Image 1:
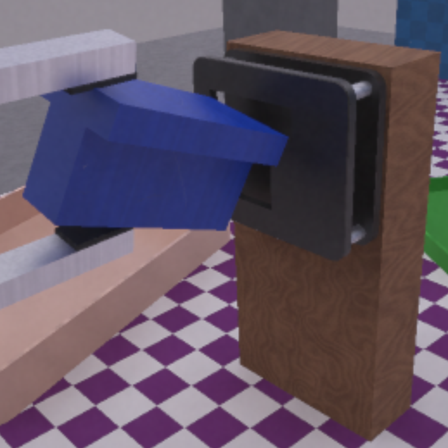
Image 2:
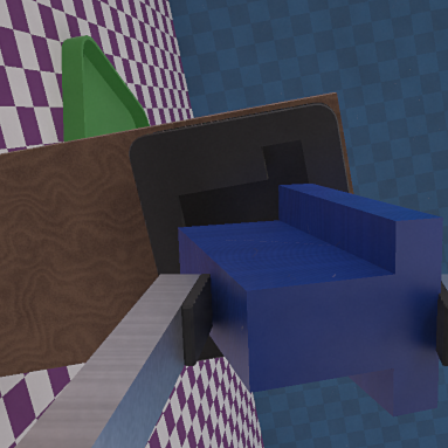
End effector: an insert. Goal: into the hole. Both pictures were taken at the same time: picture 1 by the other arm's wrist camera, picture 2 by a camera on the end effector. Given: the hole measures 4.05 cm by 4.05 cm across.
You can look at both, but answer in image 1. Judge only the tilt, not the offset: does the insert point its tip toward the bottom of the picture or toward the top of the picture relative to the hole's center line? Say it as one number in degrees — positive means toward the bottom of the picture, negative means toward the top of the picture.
18.8

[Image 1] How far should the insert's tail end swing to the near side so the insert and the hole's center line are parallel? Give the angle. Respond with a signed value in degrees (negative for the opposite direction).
-11.6

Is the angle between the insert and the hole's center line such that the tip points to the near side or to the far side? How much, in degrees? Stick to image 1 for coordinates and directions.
far side, 11.6 degrees

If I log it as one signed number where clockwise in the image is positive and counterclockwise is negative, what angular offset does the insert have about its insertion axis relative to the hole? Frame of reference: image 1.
10.2°

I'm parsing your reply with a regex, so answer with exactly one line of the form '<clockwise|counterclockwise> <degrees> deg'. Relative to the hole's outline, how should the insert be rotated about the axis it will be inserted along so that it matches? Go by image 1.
counterclockwise 10.2 deg

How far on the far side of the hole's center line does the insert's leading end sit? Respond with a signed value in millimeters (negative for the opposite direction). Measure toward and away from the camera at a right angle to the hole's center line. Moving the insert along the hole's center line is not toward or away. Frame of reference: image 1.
-7

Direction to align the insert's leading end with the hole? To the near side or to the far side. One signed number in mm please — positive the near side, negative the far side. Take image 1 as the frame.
-7
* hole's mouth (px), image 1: (249, 152)
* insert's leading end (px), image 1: (227, 168)
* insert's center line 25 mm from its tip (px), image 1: (174, 161)
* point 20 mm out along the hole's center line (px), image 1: (209, 167)
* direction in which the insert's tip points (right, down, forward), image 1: [0.66, 0.04, 0.75]
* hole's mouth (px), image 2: (247, 217)
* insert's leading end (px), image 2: (248, 255)
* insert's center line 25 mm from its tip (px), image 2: (276, 275)
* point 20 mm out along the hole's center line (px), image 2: (239, 231)
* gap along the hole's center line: 18 mm
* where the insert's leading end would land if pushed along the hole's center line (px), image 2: (255, 239)
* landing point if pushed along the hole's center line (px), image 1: (264, 154)

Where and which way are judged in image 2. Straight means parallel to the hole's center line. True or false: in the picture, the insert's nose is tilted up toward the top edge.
False

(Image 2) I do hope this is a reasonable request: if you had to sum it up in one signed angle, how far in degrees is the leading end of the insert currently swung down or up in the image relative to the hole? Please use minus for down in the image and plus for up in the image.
-2.5°
